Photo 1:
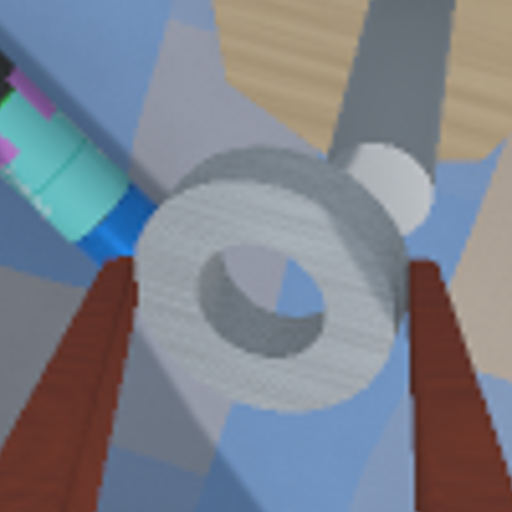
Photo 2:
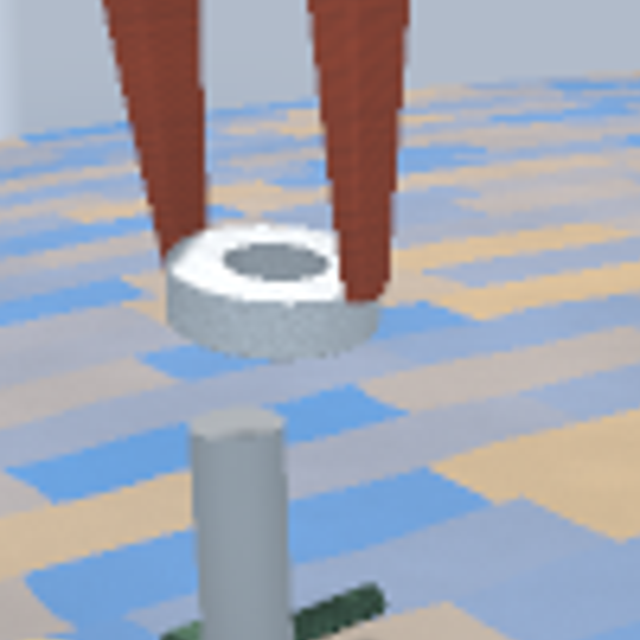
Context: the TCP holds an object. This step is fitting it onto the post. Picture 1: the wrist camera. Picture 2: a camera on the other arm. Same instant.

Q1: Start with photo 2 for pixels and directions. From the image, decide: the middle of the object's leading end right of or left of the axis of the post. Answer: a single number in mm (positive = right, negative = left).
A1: 5
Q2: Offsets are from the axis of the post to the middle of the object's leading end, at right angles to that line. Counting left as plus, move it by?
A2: 5 mm
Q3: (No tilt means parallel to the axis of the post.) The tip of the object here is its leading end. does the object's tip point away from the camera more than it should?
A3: yes
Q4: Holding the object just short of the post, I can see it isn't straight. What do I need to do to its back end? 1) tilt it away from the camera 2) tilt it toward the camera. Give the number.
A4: 1
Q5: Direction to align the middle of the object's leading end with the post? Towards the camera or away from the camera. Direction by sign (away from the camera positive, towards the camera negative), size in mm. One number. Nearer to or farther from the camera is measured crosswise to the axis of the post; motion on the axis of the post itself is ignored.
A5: 6
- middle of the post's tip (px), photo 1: (375, 193)
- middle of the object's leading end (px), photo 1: (283, 262)
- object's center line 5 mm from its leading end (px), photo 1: (266, 291)
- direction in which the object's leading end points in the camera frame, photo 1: [0.26, -0.41, 0.87]
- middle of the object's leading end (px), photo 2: (272, 317)
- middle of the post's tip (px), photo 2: (236, 422)
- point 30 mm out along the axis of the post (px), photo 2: (227, 177)
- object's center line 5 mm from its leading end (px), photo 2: (274, 277)
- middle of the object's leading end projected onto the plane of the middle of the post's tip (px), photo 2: (275, 436)
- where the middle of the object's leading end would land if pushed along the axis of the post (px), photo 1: (306, 183)
